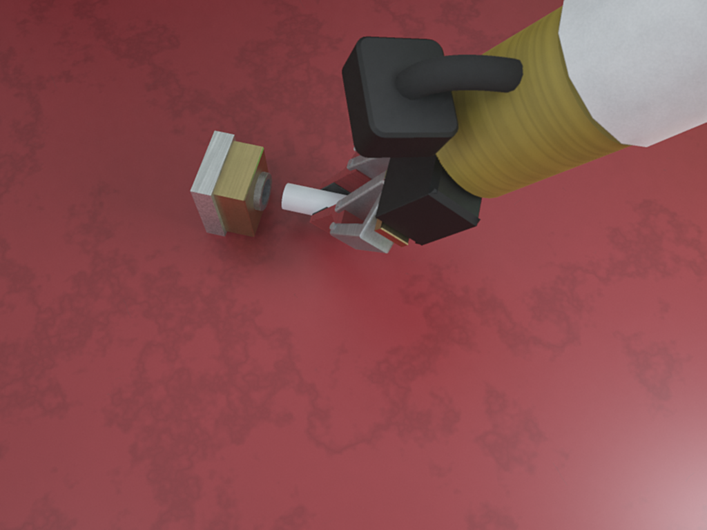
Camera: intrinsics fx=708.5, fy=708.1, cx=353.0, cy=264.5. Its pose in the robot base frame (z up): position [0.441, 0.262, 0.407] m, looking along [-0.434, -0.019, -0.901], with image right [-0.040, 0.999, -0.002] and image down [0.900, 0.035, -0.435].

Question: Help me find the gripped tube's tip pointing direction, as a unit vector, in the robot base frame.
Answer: [-0.20, -0.98, 0.00]
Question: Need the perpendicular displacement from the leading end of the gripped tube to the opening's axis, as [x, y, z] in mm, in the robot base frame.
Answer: [0.0, 0.0, -0.2]
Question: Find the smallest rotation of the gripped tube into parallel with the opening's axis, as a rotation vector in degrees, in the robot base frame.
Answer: [0, 0, 0]
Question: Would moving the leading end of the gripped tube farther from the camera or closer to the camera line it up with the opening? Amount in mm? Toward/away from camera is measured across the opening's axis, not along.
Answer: Can't tell exactly from this view: probably between 6 mm closer and 5 mm farther. A closer look or another angle would help.
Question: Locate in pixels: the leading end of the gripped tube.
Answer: [285, 196]
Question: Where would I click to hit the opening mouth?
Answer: [266, 192]
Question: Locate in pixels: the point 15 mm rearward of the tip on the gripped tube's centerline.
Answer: [308, 201]
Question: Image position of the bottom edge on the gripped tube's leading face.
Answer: [283, 209]
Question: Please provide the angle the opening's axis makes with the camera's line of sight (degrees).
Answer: 75.9
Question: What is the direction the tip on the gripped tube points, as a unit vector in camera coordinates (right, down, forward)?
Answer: [-0.97, -0.21, 0.11]
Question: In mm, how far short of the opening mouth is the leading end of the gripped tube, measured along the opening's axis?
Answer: 13 mm
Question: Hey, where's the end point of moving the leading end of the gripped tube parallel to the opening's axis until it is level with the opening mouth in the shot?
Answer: [266, 192]
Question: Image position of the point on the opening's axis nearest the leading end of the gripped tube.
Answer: [285, 196]
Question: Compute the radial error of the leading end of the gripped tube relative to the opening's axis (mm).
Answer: 0
